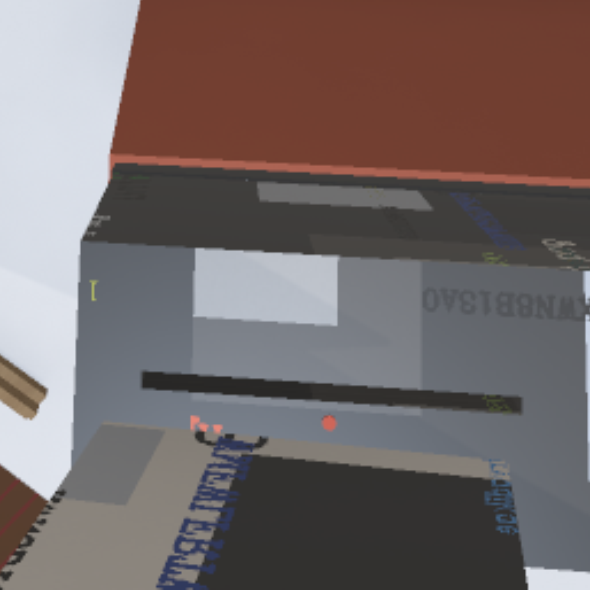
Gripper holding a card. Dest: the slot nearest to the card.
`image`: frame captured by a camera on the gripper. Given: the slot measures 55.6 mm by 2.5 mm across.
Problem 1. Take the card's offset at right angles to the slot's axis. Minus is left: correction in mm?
5.8 mm

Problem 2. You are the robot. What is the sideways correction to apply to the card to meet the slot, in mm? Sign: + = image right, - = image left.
+5.8 mm

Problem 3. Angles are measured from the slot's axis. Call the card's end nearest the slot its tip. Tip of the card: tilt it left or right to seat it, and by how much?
Left by 9.2°

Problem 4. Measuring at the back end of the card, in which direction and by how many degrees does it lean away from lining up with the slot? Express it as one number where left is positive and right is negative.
+9.2°

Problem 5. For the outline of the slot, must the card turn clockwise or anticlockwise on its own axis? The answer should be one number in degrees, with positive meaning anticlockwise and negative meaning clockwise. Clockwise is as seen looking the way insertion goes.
-2.1

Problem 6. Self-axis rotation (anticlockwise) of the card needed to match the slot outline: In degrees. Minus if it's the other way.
-2.1
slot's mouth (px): [329, 392]
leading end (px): [297, 443]
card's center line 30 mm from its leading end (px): [269, 552]
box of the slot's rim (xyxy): [141, 370, 522, 415]
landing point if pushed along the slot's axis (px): [290, 400]
